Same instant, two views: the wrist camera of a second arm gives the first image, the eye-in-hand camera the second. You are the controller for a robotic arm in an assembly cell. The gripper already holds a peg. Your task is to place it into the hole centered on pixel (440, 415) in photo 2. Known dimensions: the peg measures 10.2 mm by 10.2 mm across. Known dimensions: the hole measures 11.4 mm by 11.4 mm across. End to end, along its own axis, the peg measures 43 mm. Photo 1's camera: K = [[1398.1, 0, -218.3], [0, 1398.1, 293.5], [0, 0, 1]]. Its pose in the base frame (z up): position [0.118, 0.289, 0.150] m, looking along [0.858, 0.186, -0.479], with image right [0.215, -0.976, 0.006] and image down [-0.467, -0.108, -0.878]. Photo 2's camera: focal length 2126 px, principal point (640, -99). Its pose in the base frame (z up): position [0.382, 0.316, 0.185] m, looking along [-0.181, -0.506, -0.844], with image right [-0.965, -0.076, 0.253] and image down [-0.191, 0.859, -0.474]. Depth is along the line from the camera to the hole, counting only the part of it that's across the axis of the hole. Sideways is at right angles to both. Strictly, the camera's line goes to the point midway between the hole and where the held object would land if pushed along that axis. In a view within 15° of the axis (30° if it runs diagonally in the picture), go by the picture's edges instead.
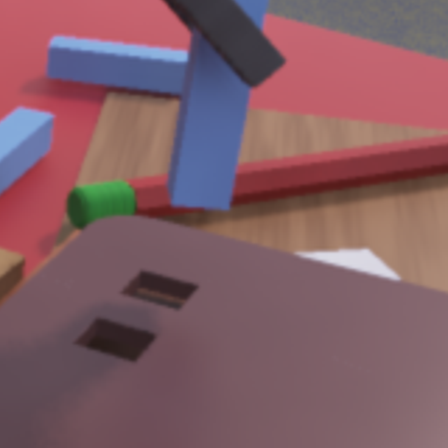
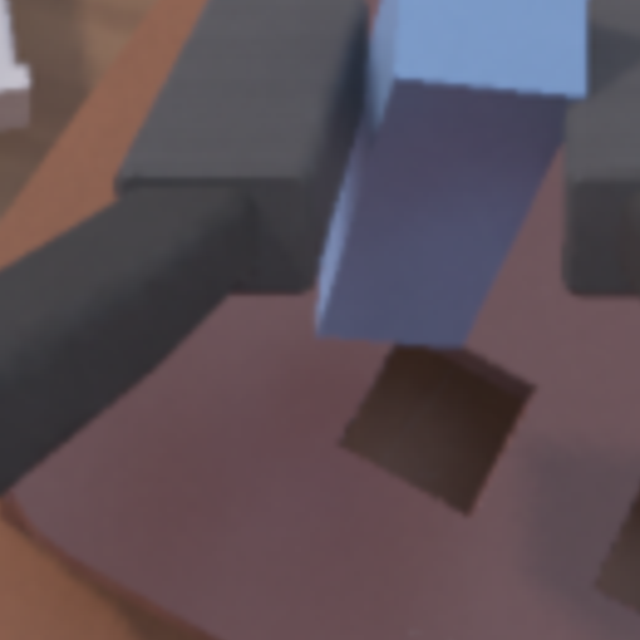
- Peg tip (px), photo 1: (197, 196)
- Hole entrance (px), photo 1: (159, 289)
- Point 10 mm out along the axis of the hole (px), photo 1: (166, 241)
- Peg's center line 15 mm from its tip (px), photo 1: (210, 120)
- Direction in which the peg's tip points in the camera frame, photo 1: [-0.03, 0.89, 0.46]
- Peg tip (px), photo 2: (394, 272)
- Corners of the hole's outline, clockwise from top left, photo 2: (410, 317), (537, 388), (470, 517), (339, 443)
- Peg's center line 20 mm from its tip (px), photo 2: (434, 163)
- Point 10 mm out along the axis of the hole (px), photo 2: (463, 378)
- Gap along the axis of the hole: 16.6 mm
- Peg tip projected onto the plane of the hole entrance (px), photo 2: (360, 342)
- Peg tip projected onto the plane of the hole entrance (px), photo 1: (184, 275)
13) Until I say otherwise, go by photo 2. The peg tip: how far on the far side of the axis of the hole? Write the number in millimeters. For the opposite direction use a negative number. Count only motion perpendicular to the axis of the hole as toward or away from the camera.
+2.0
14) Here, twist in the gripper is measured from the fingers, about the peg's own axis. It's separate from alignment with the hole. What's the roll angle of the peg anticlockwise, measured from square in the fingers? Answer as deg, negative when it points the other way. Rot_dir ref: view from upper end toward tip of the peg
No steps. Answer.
-1
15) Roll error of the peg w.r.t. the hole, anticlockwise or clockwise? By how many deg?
25° anticlockwise
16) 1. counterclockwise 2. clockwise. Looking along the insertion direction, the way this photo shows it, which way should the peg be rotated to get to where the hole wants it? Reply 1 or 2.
2
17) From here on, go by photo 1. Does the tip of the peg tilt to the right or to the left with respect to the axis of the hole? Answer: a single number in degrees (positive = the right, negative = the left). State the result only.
-1
